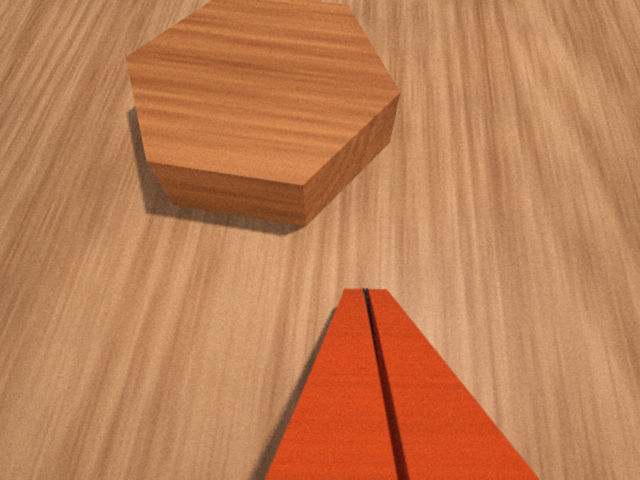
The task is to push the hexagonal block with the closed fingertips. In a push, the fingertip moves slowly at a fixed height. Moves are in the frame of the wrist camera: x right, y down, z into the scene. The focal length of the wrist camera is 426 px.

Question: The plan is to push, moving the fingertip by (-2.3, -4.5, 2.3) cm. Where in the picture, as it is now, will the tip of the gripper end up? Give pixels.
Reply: (287, 149)

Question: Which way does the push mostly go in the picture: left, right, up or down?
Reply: up

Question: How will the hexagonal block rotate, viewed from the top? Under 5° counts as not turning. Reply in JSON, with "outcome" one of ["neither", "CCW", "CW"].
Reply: {"outcome": "neither"}
